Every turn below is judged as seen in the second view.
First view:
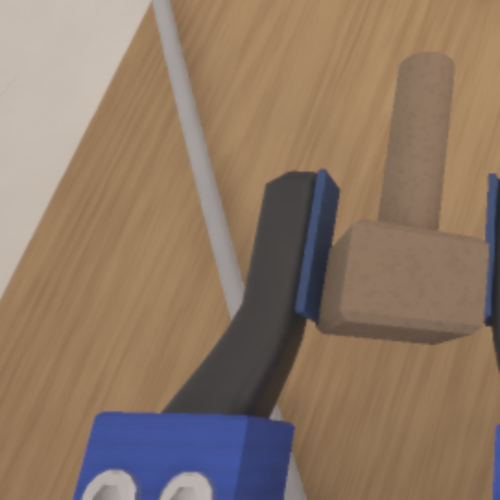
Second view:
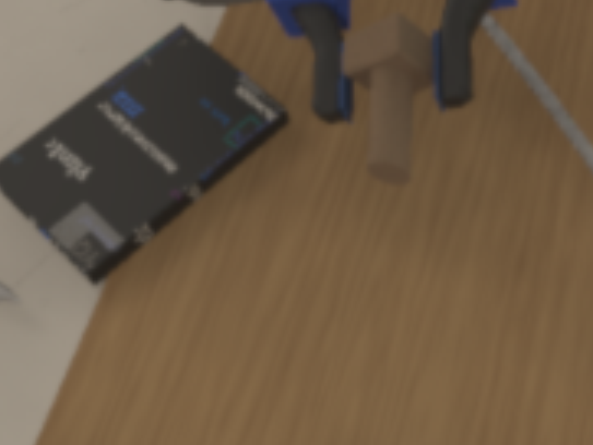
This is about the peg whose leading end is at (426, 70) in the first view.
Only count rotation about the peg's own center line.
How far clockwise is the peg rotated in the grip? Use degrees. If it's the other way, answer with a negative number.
-25
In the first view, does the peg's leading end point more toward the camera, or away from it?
away
